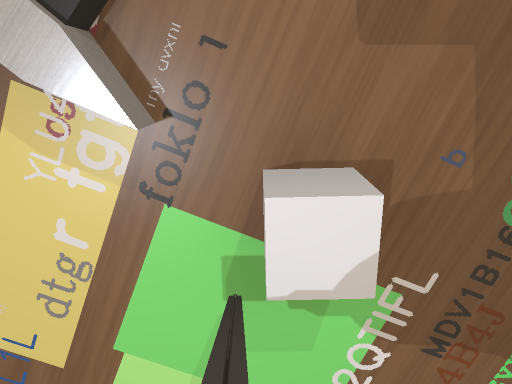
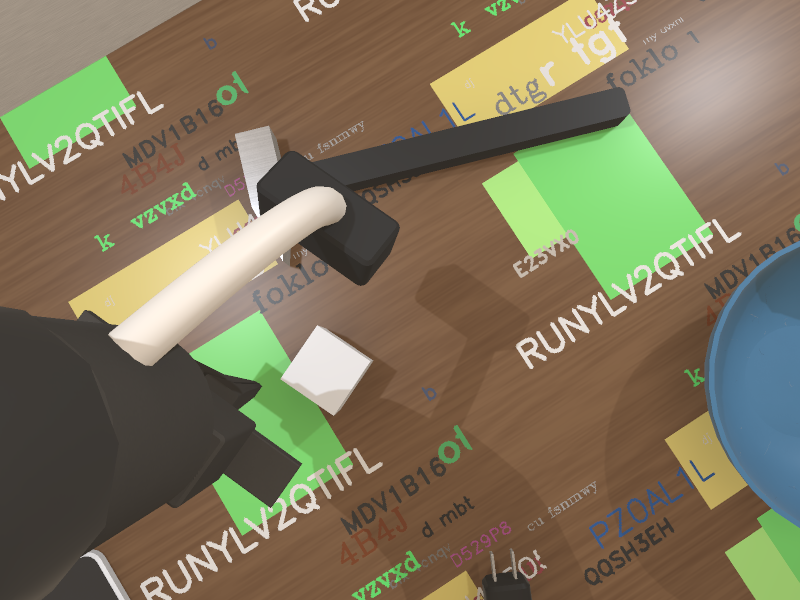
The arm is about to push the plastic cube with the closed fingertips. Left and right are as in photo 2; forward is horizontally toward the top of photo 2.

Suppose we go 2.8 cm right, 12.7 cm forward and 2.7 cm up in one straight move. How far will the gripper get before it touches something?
All the way
